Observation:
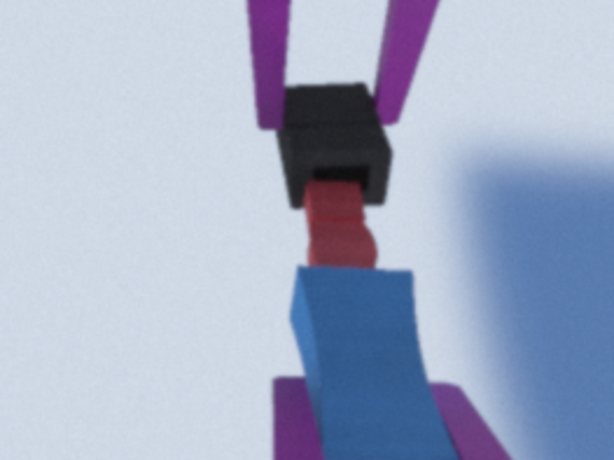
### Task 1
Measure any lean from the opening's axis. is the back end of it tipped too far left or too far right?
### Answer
left

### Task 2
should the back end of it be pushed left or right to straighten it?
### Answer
right

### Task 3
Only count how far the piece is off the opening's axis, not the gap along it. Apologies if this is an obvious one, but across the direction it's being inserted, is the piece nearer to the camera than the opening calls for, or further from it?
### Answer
further

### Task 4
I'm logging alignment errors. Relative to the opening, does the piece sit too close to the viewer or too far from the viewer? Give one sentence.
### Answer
It sits too far from the viewer.

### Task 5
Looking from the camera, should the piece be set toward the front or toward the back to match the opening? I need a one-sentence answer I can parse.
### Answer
It should be set toward the front.

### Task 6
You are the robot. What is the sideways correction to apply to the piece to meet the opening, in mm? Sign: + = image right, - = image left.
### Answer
+2.9 mm

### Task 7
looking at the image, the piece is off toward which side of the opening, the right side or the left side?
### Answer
the left side

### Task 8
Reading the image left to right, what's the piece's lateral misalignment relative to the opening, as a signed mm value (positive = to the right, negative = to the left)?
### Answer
-2.9 mm
